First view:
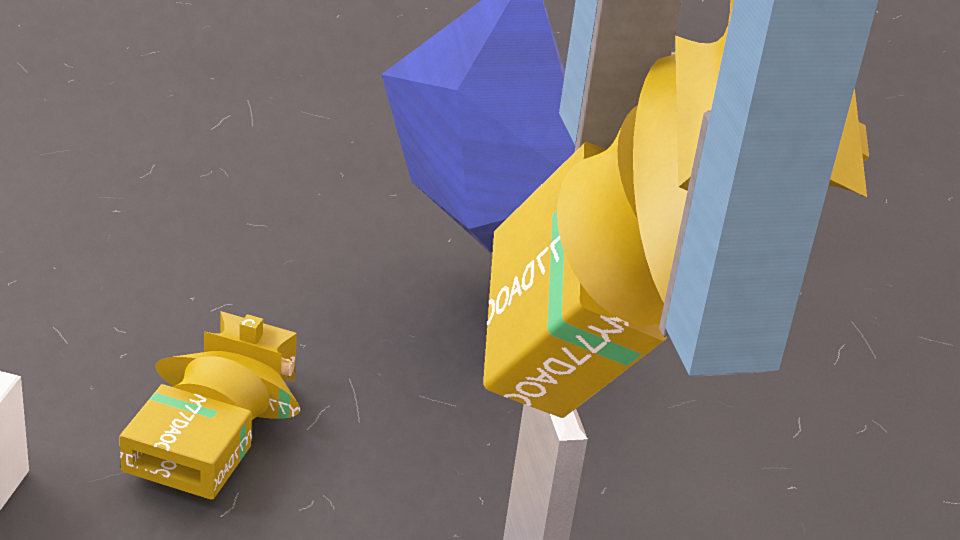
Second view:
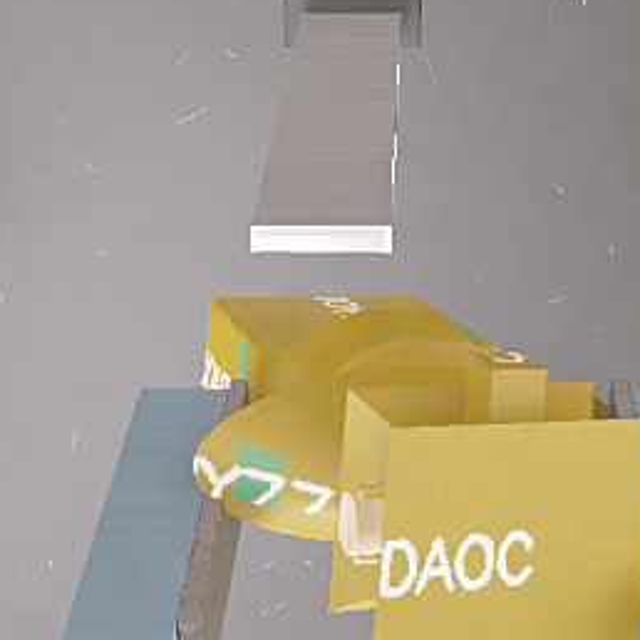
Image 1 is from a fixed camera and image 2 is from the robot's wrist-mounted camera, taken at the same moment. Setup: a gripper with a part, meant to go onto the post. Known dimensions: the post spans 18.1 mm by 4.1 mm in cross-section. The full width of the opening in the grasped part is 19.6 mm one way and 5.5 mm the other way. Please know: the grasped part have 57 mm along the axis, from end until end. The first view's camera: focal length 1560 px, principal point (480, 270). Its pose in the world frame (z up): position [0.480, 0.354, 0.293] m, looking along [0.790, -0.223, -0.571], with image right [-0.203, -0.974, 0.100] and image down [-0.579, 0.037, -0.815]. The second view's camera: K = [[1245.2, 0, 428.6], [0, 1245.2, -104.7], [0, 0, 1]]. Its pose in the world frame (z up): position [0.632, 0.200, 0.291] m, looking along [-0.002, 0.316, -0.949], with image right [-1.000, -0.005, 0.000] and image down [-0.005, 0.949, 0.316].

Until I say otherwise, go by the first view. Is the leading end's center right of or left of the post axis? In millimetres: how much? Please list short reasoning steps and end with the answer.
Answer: Leading end at (528, 322), post at (559, 392)
Gap along the axis ≈ 13.4 mm
Pushed straight on, it lands at (517, 396)
Its miss has a component of 40.7 px left
Scale that way ≈ 6.97 px/mm
Offset = 40.7 / 6.97 = 5.8 mm
Answer: Left, 5.8 mm

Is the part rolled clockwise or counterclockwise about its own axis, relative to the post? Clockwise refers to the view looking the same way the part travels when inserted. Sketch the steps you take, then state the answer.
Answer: Across its leading end, its midline runs from (487, 305) to (567, 338)
Matched to the post, that would run from (487, 312) to (567, 331)
So it's rolled about 9° clockwise
Answer: Clockwise

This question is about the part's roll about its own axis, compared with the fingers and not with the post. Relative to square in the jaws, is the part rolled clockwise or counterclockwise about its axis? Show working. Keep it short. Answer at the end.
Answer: Across its leading end, its midline runs from (487, 305) to (567, 338)
Square in the fingers, that would run from (487, 309) to (567, 334)
So it's rolled about 5° clockwise
Answer: Clockwise

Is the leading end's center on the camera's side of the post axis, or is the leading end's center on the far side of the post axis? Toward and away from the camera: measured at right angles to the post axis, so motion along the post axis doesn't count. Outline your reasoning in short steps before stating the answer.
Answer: The first view: leading end at (528, 322), post at (559, 392)
The second view: leading end at (315, 352), post at (320, 243)
Let g be the gap along the axis, d the offset away from the first view's camera, and s the offset to the right in the first view
s ≈ -5.8 mm
In the first view it looks 8.9 mm out along the axis: 0.78 g + 0.63 d + 0.01 s = 8.9
In the second view it looks 1.2 mm across the axis (right is positive): -0.98 d + 0.19 s = 1.2
Solving: g = 13.4 mm, d = -2.3 mm
Answer: Camera's side

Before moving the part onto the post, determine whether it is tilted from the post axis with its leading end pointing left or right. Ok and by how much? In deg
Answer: Left, 28°

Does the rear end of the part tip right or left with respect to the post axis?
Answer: Right

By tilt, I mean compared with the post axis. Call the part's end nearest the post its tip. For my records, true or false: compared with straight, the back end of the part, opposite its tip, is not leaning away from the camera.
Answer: True

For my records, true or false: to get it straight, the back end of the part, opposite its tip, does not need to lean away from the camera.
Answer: False
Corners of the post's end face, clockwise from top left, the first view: (539, 358), (552, 357), (579, 429), (565, 429)
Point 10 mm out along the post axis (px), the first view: (568, 337)
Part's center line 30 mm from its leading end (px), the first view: (657, 209)
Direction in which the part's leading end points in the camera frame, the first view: [-0.52, 0.49, 0.70]
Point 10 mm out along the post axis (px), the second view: (313, 291)
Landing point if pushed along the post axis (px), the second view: (324, 284)

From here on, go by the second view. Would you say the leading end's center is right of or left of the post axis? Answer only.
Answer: Right

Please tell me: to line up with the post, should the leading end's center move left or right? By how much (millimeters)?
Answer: Left, 1.2 mm
